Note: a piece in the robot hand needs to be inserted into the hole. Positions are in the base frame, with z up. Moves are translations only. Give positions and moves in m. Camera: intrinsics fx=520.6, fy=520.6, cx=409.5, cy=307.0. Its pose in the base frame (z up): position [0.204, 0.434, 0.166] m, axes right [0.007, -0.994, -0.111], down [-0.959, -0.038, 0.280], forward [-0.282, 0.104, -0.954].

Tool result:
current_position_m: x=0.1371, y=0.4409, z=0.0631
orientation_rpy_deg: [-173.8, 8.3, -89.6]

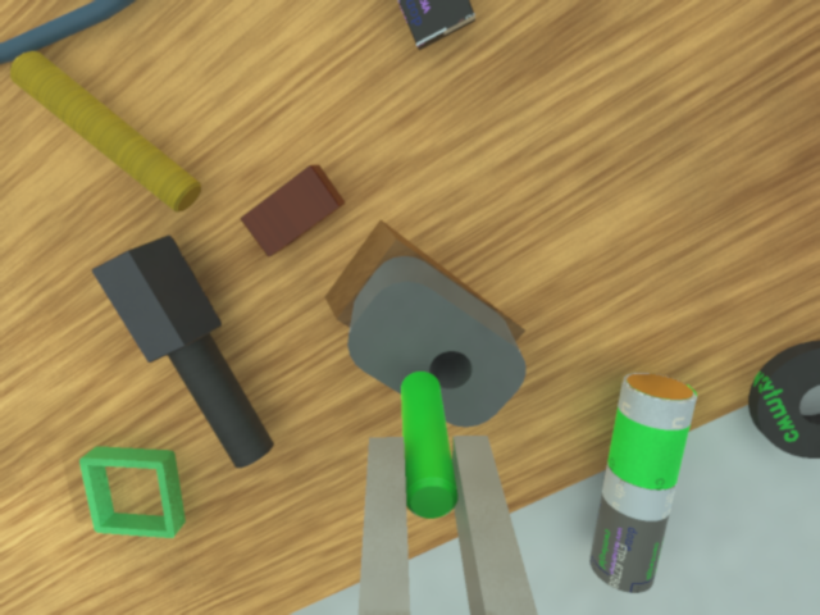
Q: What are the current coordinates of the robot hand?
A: x=0.1371, y=0.4409, z=0.0631

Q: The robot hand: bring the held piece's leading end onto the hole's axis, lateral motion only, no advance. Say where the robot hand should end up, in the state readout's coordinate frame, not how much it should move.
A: x=0.1405, y=0.4321, z=0.0622

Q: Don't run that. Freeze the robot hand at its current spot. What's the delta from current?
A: x=0.0000, y=0.0000, z=0.0000
